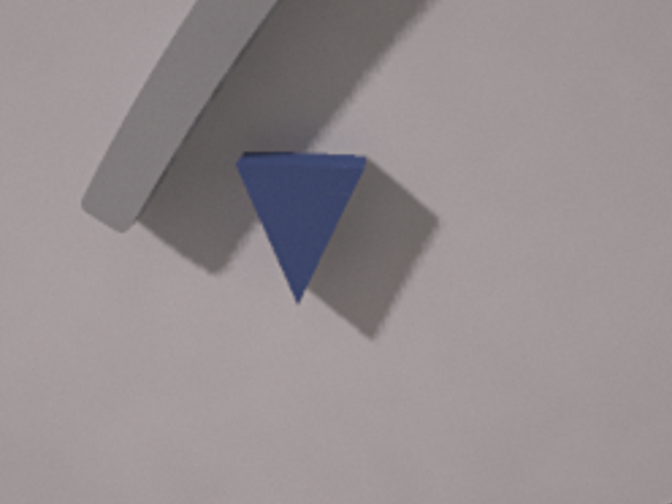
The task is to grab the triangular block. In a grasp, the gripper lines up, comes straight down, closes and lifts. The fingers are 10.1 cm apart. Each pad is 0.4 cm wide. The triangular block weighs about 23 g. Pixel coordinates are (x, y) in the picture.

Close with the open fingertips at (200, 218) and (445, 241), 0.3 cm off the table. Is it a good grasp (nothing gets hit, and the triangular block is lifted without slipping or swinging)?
Yes
